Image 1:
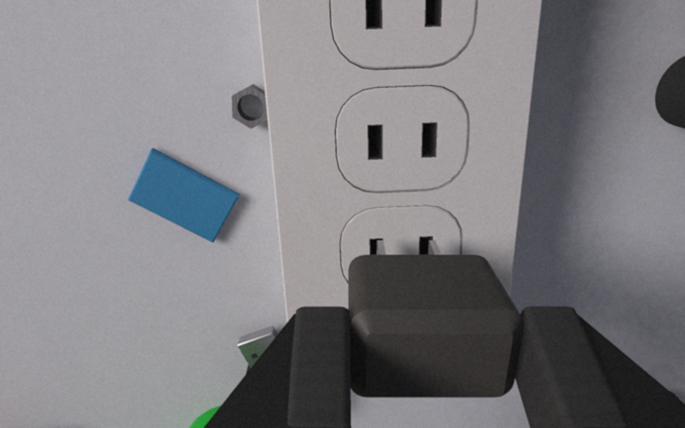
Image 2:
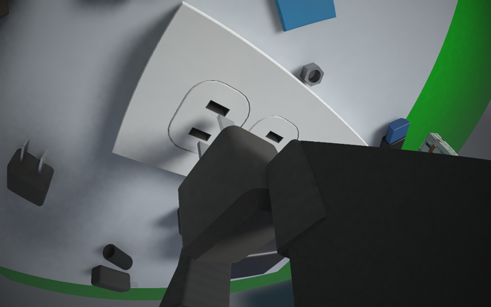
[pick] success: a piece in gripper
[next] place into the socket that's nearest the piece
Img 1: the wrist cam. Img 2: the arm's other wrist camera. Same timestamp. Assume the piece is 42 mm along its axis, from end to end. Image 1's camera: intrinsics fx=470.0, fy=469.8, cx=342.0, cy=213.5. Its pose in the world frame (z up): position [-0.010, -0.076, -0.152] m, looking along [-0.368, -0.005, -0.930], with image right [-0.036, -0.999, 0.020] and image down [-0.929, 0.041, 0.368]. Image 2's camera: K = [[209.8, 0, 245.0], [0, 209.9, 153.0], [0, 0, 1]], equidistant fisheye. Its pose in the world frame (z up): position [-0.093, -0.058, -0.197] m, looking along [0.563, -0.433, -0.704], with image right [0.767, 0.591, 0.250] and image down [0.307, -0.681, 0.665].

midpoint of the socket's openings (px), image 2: [208, 121]
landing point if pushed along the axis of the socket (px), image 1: [402, 243]
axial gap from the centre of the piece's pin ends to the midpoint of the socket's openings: 4.4 mm
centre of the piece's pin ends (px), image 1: [405, 251]
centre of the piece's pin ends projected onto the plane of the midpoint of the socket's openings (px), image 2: [213, 125]
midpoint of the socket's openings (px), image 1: [401, 252]
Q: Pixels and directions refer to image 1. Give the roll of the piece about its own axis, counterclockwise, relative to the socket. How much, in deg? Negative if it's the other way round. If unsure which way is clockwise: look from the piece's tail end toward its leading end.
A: -2
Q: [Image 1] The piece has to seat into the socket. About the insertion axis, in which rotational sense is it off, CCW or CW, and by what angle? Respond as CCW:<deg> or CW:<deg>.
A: CW:2
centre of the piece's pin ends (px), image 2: [214, 132]
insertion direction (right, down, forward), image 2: [-0.25, -0.66, 0.70]
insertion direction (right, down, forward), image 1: [-0.02, -0.37, 0.93]
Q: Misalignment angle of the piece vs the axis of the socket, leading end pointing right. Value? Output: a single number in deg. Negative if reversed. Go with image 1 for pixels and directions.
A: +1
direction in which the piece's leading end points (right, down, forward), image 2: [-0.26, -0.65, 0.72]
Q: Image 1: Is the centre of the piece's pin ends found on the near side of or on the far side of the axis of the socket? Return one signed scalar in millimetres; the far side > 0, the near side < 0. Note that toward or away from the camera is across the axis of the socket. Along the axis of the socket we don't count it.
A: -2.1
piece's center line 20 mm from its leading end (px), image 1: [417, 294]
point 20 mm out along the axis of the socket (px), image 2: [216, 159]
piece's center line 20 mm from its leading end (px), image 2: [225, 172]
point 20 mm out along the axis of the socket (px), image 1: [413, 292]
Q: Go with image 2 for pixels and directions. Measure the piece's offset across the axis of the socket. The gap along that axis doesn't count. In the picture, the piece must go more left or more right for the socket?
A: More left
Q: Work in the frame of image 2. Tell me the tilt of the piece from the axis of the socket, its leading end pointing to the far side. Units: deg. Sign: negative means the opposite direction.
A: +1
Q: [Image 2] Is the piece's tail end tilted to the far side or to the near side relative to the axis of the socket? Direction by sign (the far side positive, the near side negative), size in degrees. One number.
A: -1
